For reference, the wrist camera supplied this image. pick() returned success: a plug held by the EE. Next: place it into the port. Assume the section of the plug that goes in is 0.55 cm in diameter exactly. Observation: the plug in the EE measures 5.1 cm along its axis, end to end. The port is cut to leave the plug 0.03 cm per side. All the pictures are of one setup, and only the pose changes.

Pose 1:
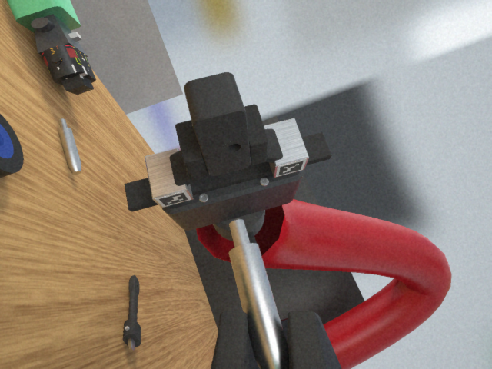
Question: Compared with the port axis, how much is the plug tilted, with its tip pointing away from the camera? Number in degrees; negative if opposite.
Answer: 2
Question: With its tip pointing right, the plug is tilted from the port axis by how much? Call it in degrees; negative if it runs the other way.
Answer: 0
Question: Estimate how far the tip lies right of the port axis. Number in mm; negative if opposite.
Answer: -7
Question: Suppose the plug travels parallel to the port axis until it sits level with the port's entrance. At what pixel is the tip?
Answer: [217, 152]
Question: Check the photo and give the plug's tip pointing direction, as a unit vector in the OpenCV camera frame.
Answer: [-0.26, -0.85, 0.46]

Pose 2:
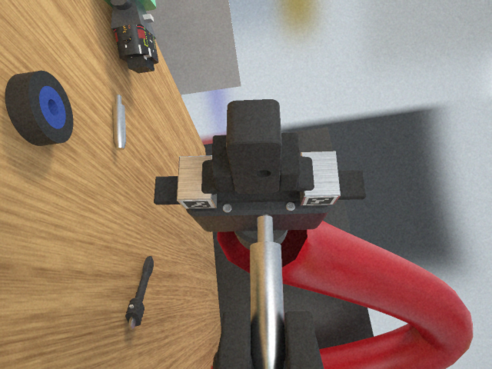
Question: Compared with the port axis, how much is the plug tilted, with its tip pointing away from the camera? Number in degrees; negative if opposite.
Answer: 1
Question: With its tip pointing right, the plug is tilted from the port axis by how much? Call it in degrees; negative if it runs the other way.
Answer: 0
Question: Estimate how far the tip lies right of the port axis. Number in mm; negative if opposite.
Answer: 0
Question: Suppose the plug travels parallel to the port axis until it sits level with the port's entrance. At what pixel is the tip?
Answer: [263, 169]
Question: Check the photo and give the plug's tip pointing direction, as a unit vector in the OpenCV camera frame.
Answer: [0.00, -0.90, 0.44]

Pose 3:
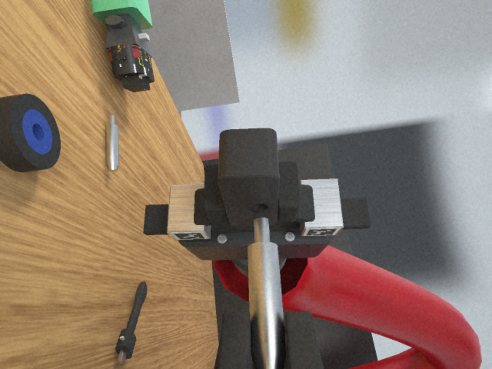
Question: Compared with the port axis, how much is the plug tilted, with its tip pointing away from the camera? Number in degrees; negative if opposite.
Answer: 3
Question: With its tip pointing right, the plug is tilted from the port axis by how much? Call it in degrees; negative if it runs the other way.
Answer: -1
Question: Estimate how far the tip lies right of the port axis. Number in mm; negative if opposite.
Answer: 0
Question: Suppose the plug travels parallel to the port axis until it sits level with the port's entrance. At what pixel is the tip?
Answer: [260, 211]
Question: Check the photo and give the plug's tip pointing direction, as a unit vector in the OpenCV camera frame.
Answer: [-0.03, -0.86, 0.50]

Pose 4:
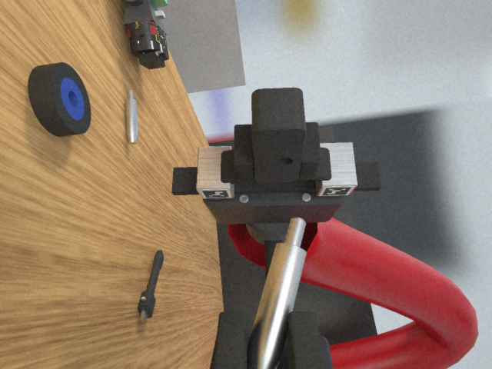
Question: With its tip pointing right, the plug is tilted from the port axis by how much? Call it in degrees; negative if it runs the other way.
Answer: 17
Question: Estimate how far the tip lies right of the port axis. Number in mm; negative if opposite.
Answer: 4
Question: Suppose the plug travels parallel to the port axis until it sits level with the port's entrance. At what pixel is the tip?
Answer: [294, 153]
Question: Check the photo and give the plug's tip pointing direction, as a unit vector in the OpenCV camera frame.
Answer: [0.30, -0.87, 0.38]
